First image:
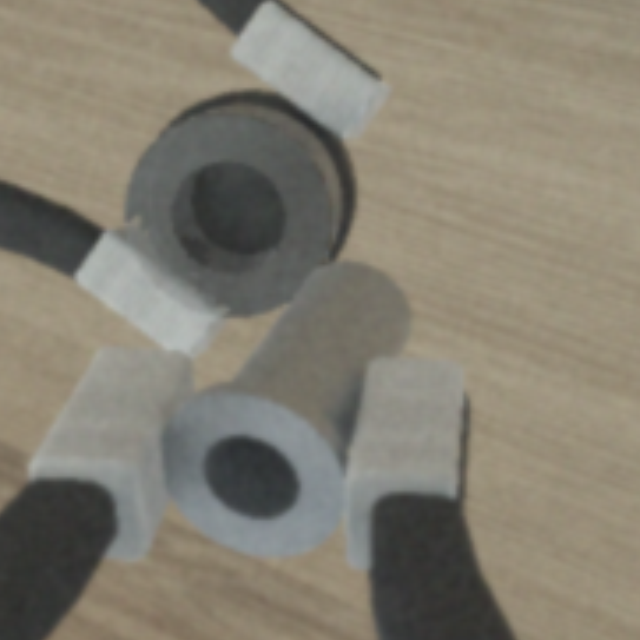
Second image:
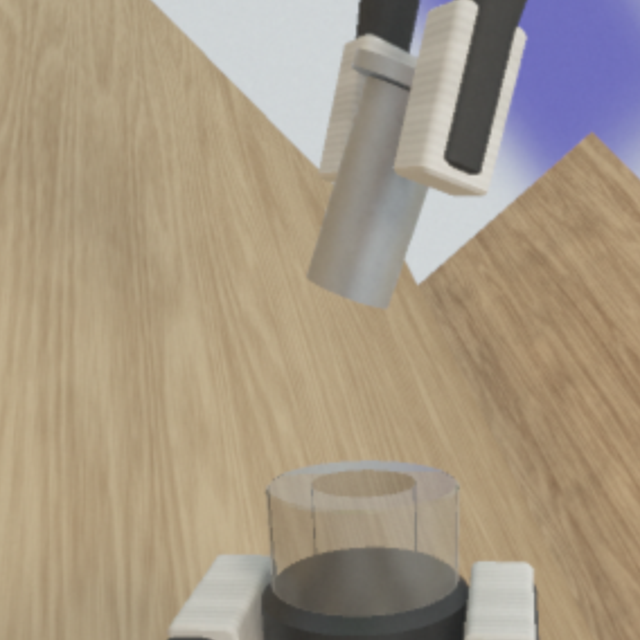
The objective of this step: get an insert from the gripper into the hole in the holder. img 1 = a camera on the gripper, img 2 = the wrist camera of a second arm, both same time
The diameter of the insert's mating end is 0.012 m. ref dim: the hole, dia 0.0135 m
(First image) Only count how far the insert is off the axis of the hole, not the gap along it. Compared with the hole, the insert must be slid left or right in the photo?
Left
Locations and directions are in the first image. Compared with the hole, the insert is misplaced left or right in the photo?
Right
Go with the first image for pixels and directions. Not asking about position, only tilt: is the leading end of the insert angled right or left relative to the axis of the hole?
Right
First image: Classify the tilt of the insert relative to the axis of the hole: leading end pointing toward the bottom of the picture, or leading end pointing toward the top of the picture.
Up
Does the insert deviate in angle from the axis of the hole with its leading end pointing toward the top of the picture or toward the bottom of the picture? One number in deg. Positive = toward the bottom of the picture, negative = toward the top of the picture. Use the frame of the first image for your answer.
-15
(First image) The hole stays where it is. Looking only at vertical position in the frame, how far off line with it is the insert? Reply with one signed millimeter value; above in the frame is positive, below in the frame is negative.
-6 mm
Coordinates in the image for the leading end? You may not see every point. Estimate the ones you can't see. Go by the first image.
[355, 313]
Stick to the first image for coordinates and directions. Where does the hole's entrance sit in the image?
[228, 217]
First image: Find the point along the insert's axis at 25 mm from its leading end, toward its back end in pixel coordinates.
[266, 453]
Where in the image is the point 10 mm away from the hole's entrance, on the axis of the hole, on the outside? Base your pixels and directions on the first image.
[214, 232]
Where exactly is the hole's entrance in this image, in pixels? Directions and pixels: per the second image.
[363, 482]
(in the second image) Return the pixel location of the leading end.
[347, 291]
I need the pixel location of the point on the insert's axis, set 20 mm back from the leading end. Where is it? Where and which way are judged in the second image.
[394, 146]
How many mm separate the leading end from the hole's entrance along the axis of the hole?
23 mm
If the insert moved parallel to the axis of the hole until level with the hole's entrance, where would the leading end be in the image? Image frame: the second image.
[353, 452]
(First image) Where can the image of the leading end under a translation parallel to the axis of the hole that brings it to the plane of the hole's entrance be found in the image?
[367, 268]
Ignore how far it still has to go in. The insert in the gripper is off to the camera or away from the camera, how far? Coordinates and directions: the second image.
Away from the camera, 17 mm.
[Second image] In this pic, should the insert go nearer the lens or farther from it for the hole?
Nearer
